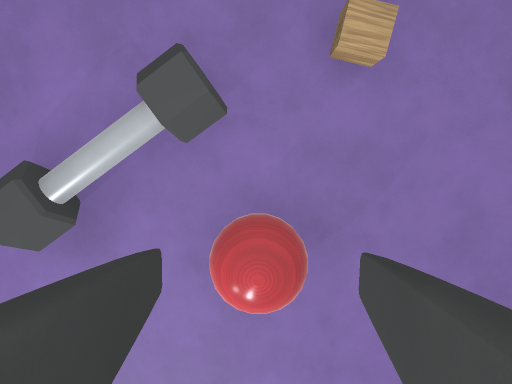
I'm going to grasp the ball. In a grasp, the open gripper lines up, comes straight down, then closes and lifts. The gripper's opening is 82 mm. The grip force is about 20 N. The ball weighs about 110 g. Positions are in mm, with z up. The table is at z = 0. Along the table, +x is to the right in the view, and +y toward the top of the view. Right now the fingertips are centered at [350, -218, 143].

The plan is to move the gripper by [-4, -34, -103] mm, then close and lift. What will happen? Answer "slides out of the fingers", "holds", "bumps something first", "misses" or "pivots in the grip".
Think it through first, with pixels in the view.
Open fingertips: [198, 265] and [313, 267]
Their height above the table: 40 mm
Way in: clear.
The fingers overlap it by 31 mm from their tips.
Width at the pads: 70 mm
Once gripped, the pads press on it about 10° from head-on.
Weight: about 110 g
Center of mass: [258, 262], 2 mm horizontally from the middle of where it's gripped
The pads can hold that.
Answer: holds
